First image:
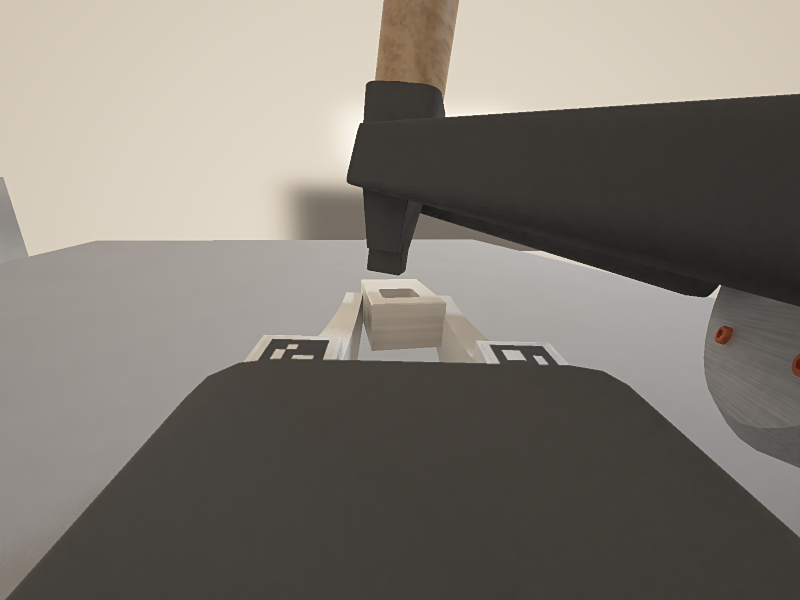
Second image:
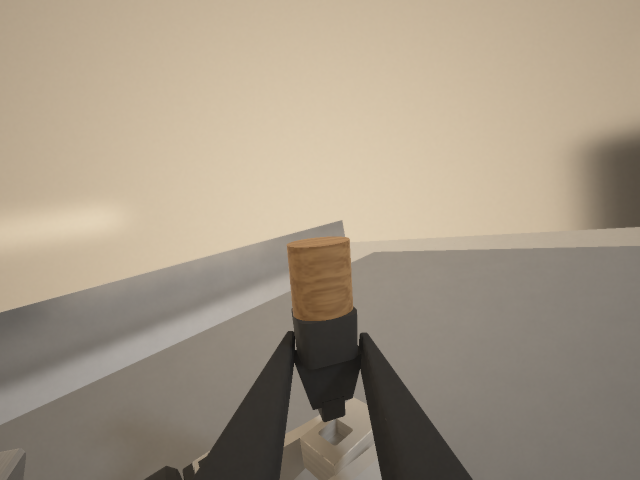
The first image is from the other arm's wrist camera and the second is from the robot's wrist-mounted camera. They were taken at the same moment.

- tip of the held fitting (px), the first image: (386, 270)
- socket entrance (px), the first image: (398, 292)
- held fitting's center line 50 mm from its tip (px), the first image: (406, 120)
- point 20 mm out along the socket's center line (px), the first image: (399, 237)
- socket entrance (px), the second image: (335, 431)
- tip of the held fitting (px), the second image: (330, 411)
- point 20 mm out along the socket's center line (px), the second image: (329, 394)
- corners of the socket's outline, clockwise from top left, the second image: (316, 433), (335, 418), (354, 429), (335, 446)
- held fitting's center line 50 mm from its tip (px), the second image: (324, 320)
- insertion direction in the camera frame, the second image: [0.15, 0.98, 0.09]
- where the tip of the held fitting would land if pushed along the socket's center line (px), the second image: (332, 425)
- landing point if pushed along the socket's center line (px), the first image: (386, 291)
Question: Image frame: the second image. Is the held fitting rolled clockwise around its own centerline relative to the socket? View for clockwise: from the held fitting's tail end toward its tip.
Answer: yes
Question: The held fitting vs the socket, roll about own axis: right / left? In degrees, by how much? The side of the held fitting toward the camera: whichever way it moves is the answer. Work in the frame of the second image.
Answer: left, 24°
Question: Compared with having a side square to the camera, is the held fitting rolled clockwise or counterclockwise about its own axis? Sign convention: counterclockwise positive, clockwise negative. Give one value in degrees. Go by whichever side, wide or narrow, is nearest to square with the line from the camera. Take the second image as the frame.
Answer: 17
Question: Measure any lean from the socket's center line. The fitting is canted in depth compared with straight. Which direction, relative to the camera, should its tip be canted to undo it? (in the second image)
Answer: Toward the camera
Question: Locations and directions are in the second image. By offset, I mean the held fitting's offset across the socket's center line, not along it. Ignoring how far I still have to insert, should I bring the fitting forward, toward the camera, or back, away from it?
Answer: I should bring it forward.
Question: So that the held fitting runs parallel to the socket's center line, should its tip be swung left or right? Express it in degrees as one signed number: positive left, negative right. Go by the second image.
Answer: -4
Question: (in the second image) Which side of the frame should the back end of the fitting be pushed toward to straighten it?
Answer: Left
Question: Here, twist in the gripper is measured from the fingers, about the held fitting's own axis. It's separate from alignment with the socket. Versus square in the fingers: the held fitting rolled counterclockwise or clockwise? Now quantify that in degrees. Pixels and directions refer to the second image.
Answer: counterclockwise, 18°
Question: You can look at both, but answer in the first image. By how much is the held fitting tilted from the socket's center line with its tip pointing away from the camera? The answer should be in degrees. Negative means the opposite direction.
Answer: -1
